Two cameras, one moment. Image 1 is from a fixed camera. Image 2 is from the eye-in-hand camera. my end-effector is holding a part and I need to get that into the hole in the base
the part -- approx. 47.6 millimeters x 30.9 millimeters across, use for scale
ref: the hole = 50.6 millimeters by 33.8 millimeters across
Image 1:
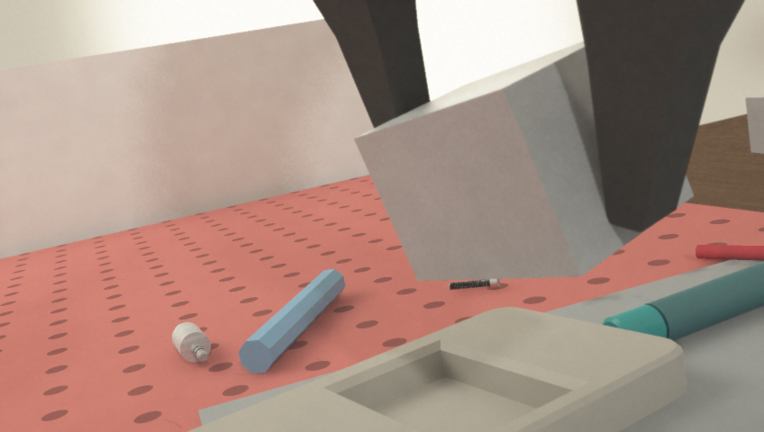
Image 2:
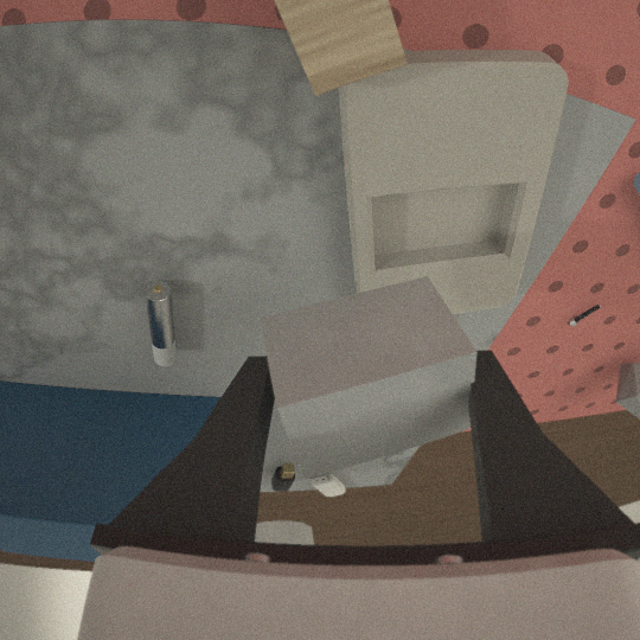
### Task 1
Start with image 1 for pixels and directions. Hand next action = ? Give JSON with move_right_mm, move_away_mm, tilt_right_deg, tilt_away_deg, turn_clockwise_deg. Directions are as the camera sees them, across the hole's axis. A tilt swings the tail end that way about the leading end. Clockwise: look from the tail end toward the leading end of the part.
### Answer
{"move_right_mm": -25.1, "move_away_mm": 28.6, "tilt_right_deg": 14, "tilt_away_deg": 1, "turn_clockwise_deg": 0}
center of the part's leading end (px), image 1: (544, 242)
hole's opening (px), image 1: (447, 385)
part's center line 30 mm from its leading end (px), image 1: (484, 97)
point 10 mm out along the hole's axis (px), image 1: (440, 345)
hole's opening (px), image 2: (446, 231)
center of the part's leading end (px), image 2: (351, 337)
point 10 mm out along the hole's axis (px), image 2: (453, 250)
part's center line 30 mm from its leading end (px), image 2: (382, 414)
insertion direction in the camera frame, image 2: [-0.21, -0.77, 0.60]
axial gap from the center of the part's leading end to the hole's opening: 37.5 mm
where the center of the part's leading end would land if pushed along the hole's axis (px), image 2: (337, 249)
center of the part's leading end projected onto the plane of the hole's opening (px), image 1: (571, 422)
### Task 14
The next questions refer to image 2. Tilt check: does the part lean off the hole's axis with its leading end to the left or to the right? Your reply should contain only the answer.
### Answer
left
